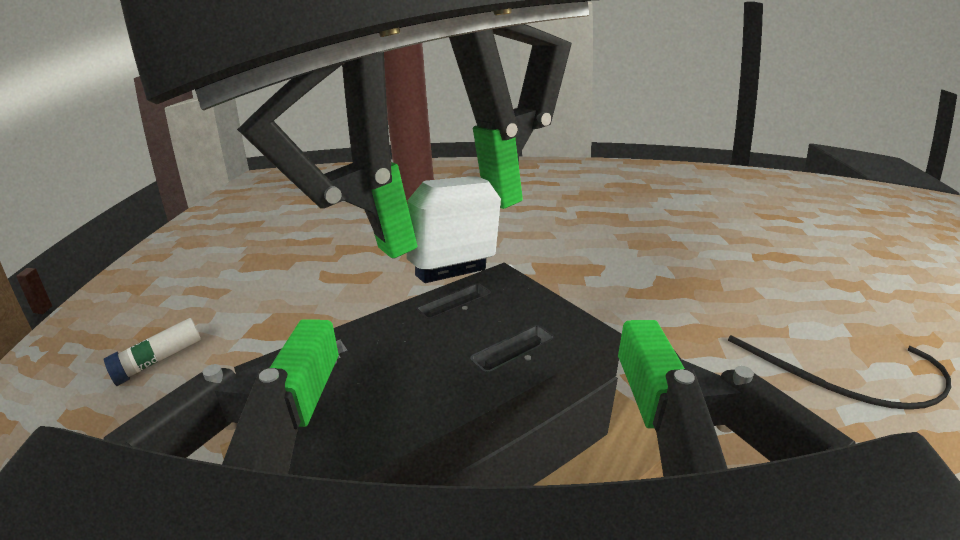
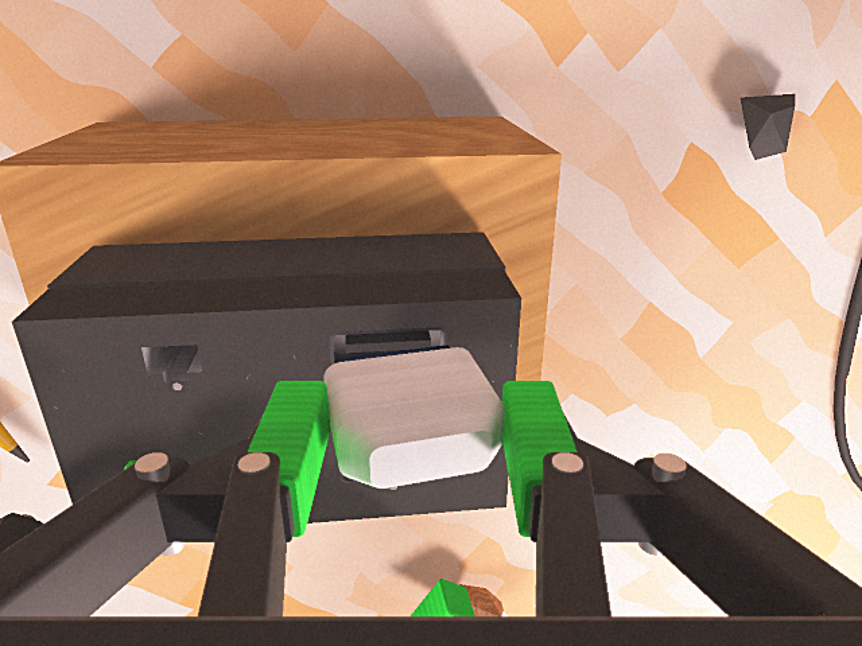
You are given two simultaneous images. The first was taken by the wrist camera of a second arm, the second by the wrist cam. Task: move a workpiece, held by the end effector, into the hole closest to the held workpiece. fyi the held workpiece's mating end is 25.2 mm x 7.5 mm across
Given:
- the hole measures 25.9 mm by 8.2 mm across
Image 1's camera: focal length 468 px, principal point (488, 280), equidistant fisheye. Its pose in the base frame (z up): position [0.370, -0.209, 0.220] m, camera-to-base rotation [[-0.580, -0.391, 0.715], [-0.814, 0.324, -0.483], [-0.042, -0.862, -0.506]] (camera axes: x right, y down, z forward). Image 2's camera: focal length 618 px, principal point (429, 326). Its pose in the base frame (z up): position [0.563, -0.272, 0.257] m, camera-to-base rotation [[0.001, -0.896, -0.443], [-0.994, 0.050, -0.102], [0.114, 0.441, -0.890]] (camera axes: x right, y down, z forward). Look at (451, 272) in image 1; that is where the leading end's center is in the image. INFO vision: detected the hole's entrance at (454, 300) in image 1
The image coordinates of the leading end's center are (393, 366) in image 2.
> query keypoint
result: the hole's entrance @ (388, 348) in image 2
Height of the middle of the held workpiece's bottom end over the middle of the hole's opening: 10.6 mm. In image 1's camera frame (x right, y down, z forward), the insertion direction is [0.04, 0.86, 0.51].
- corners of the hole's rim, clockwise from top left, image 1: (417, 307), (477, 283), (490, 292), (428, 318)
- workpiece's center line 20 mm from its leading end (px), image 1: (454, 218)
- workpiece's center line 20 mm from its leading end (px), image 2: (415, 418)
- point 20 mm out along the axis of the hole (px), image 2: (394, 394)
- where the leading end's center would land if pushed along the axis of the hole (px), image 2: (390, 343)
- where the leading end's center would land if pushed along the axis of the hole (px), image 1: (453, 298)

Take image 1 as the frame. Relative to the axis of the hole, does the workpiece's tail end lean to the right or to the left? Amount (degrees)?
8° right

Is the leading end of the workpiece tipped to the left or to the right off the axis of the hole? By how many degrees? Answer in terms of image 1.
8° left

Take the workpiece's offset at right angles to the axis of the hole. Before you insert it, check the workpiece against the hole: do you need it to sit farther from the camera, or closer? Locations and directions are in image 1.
Closer

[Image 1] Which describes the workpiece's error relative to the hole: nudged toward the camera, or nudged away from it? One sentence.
It's nudged away from the camera.

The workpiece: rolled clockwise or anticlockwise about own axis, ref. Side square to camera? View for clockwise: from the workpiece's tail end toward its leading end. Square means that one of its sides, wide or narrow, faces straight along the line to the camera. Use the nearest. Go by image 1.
anticlockwise

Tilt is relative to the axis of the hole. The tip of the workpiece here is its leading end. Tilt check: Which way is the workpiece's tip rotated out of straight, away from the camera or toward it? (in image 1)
The tip is rotated 3° toward the camera.

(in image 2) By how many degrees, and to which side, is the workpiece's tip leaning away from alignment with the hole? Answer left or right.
8 degrees, left

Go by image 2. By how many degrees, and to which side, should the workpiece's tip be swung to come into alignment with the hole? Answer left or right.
8 degrees, right
